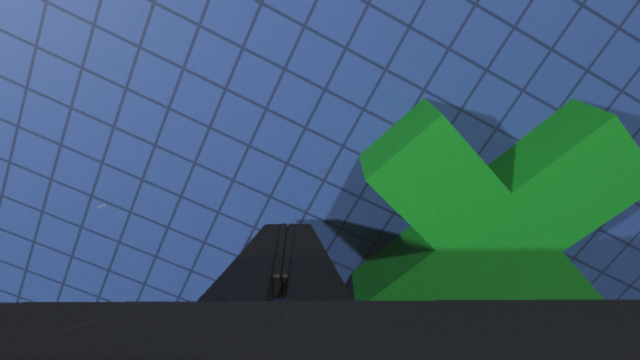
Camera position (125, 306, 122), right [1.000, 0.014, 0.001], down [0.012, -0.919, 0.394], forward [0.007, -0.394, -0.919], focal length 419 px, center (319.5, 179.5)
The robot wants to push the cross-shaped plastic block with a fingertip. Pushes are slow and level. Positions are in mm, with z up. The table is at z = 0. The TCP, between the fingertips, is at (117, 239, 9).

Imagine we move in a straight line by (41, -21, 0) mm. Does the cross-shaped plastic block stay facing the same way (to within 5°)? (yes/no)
no

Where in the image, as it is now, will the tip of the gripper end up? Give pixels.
(413, 290)

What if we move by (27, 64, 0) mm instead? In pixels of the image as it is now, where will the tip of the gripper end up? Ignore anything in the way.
(392, 11)

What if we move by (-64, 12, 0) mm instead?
(72, 196)

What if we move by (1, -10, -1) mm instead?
(291, 258)
